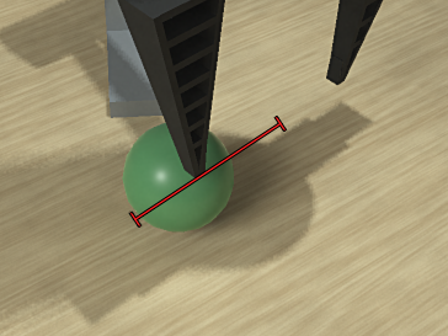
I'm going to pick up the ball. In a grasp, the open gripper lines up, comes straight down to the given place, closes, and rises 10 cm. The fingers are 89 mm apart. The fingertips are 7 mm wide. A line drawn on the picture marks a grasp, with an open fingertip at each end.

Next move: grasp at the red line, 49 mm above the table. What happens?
The fingers miss it, and close on air.
